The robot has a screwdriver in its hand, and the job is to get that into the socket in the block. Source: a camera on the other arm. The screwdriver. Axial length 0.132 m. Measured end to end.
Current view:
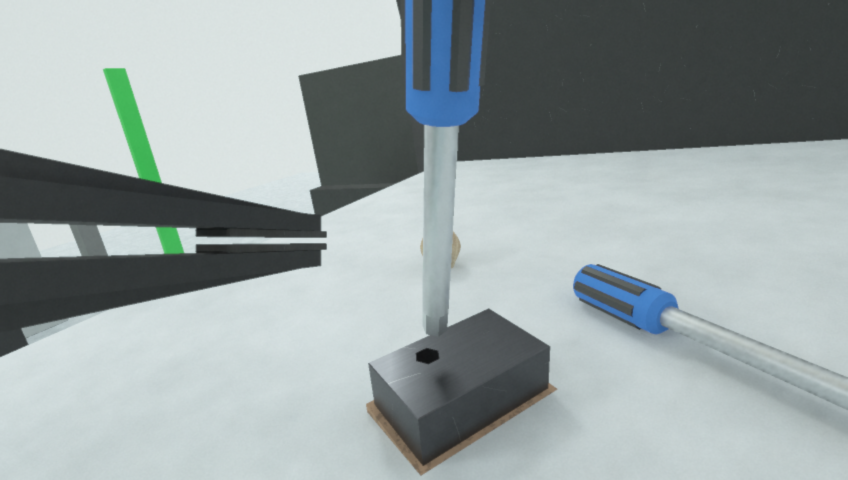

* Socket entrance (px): (427, 355)
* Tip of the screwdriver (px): (434, 329)
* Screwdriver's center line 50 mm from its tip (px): (438, 212)
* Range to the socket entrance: 17.5 cm
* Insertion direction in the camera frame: [0.08, 0.92, 0.39]
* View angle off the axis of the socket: 52 deg
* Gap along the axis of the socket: 11.2 mm
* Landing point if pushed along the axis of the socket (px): (436, 353)
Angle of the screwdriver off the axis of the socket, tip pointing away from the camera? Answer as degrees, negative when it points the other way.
9
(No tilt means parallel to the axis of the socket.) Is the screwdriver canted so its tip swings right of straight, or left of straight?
Left
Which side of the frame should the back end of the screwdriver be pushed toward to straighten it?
Left
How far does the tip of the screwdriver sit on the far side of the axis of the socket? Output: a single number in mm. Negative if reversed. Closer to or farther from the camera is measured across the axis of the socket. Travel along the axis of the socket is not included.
1.2
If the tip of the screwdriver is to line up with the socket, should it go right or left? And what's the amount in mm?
Left, 3.6 mm
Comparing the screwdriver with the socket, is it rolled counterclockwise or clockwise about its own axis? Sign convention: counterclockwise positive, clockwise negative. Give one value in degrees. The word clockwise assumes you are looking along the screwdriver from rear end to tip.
12
